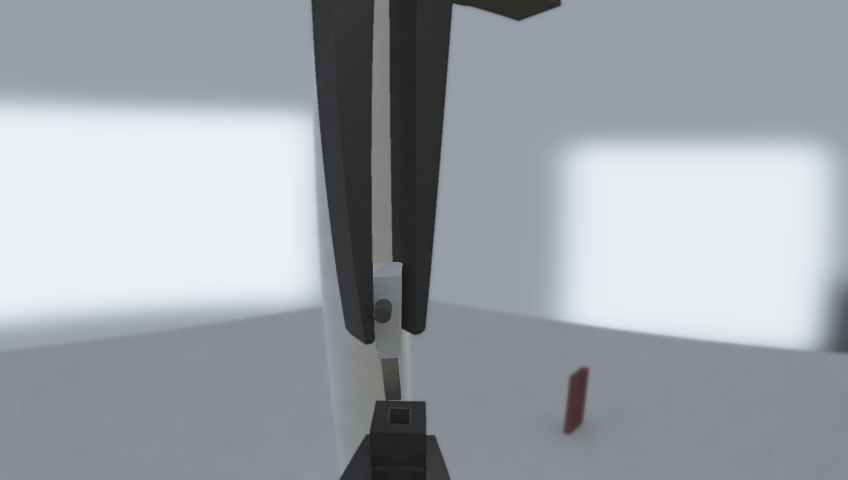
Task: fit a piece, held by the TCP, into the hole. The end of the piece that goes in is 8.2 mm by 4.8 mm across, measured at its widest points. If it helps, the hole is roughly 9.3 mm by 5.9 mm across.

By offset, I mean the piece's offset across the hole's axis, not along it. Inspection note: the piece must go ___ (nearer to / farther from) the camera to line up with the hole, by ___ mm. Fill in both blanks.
Nearer to, 5 mm

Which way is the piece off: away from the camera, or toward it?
away

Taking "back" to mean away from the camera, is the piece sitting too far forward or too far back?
too far back

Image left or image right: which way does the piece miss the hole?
Image left

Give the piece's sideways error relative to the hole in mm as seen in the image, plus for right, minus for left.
-1 mm

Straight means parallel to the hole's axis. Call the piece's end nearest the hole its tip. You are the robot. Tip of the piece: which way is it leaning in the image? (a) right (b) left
a

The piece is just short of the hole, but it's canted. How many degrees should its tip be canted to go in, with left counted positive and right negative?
+4.0°

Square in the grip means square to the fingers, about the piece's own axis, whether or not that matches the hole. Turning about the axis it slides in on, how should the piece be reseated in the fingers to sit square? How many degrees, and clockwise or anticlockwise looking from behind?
31.3 degrees anticlockwise

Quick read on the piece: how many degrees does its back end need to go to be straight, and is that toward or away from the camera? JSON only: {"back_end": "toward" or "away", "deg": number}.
{"back_end": "away", "deg": 5.0}

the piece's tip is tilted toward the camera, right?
no

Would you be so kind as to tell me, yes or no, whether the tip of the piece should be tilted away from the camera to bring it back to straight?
No
